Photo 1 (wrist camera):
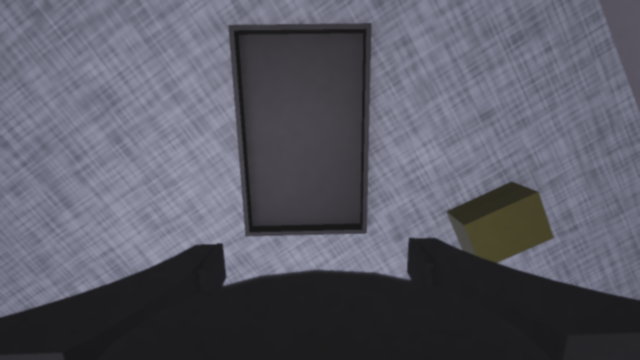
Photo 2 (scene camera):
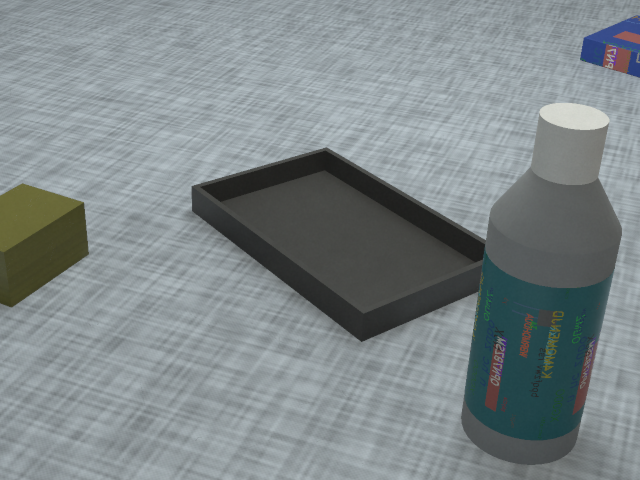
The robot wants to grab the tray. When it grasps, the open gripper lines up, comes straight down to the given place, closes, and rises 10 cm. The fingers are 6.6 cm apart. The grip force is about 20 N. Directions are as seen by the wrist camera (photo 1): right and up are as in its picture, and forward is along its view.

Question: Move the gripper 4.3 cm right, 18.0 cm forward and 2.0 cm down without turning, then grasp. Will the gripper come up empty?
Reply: Yes.

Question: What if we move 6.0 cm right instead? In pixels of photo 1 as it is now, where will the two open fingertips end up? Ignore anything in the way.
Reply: (390, 260) and (570, 254)

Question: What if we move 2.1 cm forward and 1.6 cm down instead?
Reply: (240, 284) and (393, 280)

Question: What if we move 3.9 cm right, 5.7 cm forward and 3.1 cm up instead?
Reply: (328, 176) and (448, 173)
